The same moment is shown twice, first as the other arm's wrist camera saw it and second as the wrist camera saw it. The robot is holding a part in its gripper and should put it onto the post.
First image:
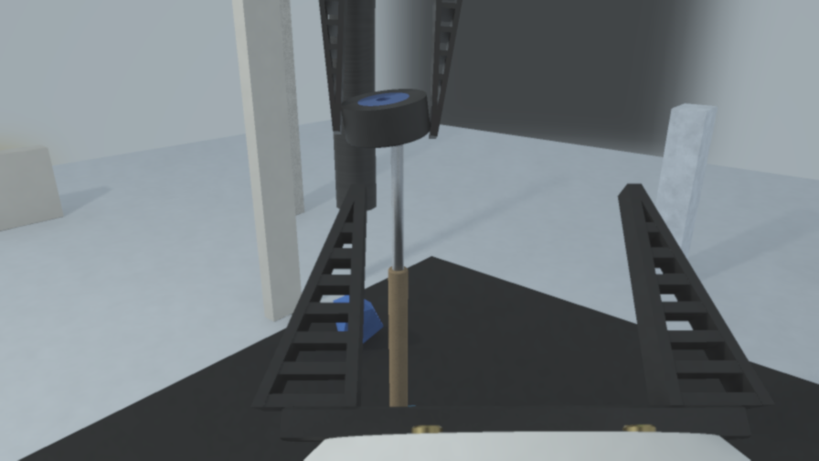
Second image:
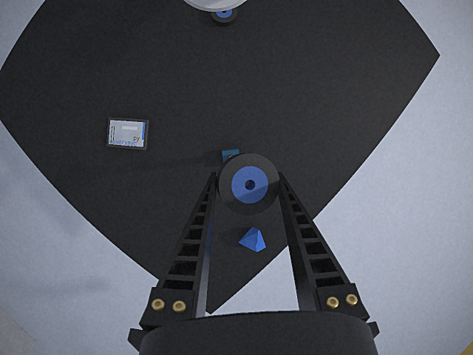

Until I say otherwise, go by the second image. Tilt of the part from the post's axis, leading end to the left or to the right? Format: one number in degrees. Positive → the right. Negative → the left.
-7
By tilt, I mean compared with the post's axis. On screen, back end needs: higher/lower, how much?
Lower, 5°
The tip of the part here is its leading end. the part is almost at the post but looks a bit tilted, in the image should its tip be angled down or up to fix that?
its tip should be angled up.
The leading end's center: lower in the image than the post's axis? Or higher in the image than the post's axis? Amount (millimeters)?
Higher, 4 mm
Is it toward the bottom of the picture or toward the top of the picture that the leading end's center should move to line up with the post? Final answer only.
Down
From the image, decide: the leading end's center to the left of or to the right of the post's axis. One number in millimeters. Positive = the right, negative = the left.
4
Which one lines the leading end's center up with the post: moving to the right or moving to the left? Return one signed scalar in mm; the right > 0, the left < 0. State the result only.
-4
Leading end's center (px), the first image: [388, 135]
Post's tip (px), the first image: [397, 145]
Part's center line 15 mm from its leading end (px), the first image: [384, 105]
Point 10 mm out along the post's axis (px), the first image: [397, 125]
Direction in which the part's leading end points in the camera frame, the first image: [0.12, 0.90, 0.43]
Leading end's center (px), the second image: [244, 181]
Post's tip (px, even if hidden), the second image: [238, 184]
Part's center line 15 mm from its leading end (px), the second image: [249, 184]
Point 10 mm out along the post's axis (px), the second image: [239, 187]
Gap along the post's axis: 6 mm
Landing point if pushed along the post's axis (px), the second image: [243, 180]
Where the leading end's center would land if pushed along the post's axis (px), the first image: [388, 146]
